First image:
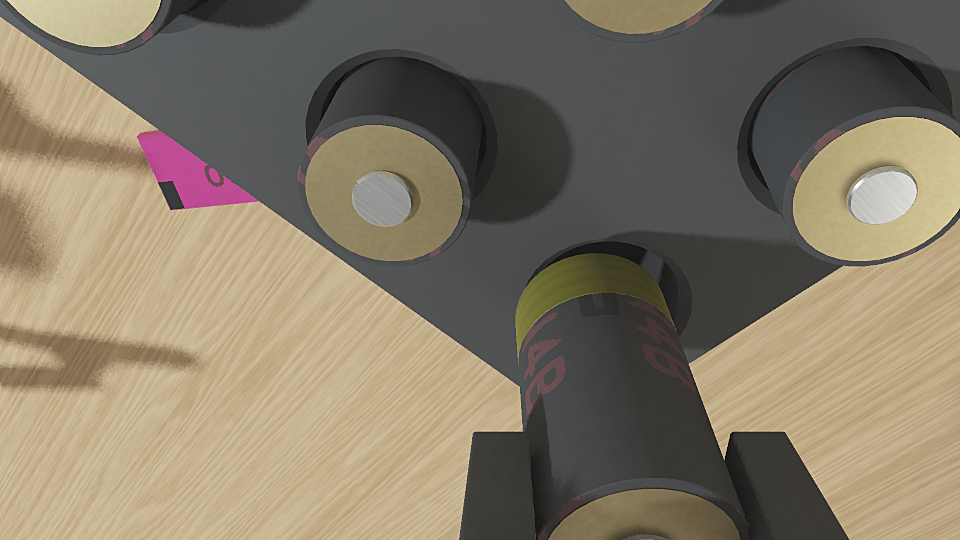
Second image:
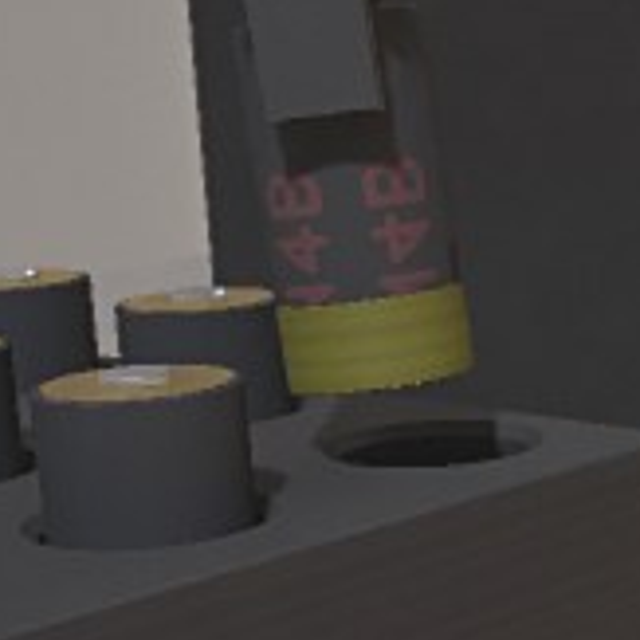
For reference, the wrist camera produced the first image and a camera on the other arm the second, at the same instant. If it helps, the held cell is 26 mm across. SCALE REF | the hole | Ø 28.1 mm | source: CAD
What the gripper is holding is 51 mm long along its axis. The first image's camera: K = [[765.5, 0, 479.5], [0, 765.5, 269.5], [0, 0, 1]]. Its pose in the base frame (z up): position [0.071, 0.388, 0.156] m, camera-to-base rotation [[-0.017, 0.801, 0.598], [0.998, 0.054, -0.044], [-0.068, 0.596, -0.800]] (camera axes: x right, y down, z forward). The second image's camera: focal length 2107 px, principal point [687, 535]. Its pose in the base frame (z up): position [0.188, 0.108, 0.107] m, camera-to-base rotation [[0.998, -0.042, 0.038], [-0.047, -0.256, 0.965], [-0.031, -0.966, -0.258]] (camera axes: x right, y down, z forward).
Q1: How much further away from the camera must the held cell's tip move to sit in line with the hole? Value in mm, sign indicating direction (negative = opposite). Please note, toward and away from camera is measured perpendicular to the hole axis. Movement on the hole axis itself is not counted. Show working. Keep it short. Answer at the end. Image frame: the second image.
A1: The second image: tip at [382, 380], hole at [433, 442]
The first image: tip at [589, 316], hole at [605, 308]
Let g be the gap along the axis, d the offset away from the second image's camera, and s the offset to the right in the second image
s ≈ -6.5 mm
In the second image it looks 9.1 mm out along the axis: 0.98 g + 0.21 d = 9.1
In the first image it looks -2.9 mm across the axis (right is positive): 1.0 d - 0.1 s = -2.9
Solving: g = 10.0 mm, d = -3.6 mm
Final answer: 3.6

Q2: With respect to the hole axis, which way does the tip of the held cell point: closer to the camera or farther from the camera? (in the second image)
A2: Closer

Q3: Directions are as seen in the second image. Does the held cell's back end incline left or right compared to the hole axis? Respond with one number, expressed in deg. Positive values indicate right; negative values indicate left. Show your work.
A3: Tip at [382, 380]
30 mm back along its center line: [349, 165]
If it were straight, that would be at [367, 165]
The difference has a component of 18.8 px left
At about 7.36 px/mm, that's 18.8 / 7.36 = 2.6 mm
Its back end leans asin(2.6 / 30) = 5° that way, so its tip points right
Final answer: -5
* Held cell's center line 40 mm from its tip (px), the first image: [627, 493]
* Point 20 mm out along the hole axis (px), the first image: [613, 383]
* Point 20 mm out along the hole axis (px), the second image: [424, 304]
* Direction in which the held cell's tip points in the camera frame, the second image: [0.13, 0.97, 0.20]
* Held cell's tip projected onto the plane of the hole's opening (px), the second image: [387, 450]
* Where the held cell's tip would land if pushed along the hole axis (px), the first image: [587, 281]
